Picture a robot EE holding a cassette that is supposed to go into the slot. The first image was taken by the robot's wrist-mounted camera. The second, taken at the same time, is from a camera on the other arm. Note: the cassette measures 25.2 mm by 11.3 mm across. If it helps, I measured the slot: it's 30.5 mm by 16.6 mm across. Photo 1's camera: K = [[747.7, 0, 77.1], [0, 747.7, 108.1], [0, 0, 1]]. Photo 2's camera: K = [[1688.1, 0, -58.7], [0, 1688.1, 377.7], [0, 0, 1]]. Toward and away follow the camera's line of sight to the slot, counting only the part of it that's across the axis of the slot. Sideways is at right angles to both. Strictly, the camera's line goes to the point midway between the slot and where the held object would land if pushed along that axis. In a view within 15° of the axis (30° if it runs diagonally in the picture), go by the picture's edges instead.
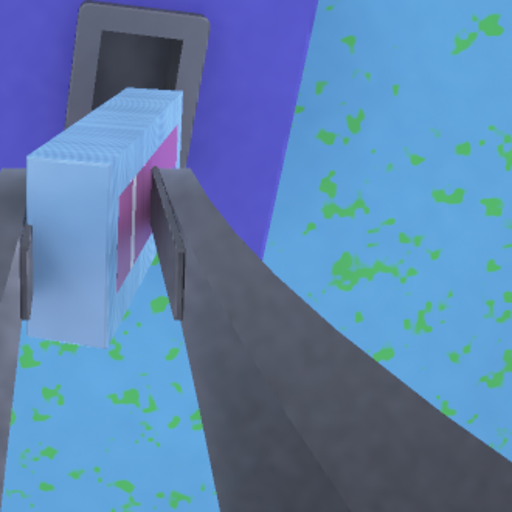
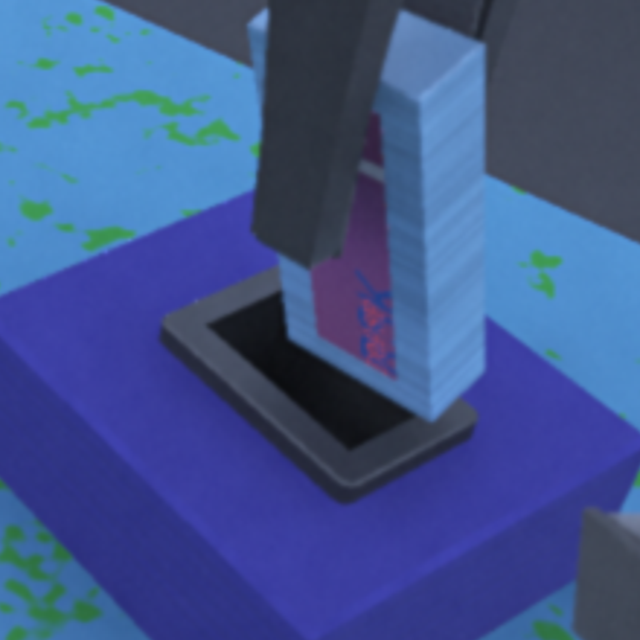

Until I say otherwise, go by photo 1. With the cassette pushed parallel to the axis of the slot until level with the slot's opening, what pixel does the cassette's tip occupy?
(150, 141)
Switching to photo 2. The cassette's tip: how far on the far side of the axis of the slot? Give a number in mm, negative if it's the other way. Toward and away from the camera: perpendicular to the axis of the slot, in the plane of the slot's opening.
0
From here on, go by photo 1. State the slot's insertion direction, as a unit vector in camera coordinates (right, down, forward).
[0.01, -0.29, 0.96]
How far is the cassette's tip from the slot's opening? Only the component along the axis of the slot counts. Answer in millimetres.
5 mm
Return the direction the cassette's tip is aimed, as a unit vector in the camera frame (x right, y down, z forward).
[0.29, -0.18, 0.94]
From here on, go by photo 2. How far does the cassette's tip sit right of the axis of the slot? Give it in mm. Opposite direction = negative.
+9
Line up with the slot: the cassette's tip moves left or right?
left
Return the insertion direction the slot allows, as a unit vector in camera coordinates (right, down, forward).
[-0.04, 0.72, 0.69]
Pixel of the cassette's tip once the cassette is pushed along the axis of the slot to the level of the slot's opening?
(376, 381)
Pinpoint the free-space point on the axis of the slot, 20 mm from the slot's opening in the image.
(345, 258)
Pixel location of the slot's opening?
(317, 364)
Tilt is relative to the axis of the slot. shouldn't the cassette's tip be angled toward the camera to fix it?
yes
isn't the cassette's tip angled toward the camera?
no
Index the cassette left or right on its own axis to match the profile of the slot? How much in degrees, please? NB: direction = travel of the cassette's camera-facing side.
7° left
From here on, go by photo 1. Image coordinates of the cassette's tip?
(152, 150)
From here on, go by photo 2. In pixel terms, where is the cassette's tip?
(384, 355)
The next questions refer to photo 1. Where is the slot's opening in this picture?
(132, 106)
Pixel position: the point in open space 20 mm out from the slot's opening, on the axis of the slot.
(138, 138)
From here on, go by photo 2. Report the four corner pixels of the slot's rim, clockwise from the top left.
(204, 324), (287, 286), (434, 406), (349, 451)
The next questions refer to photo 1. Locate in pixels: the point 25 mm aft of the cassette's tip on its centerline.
(125, 183)
